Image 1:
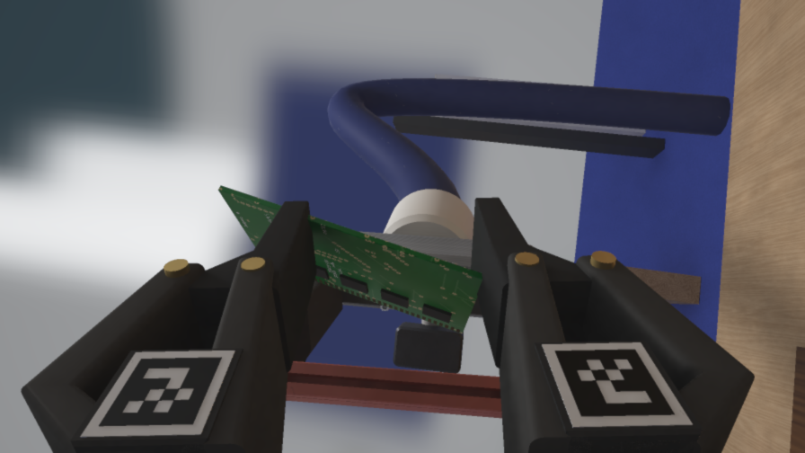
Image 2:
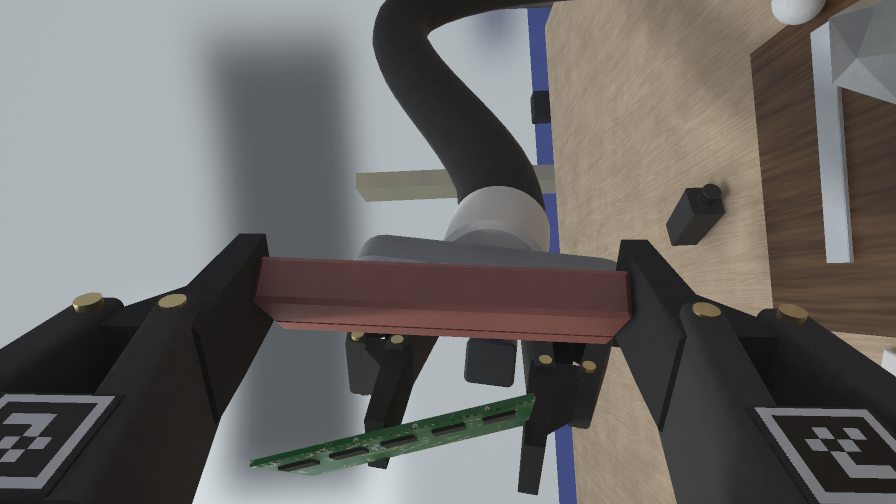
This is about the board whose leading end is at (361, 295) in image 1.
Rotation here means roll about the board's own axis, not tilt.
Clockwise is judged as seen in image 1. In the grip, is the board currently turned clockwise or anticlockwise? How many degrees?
21 degrees clockwise
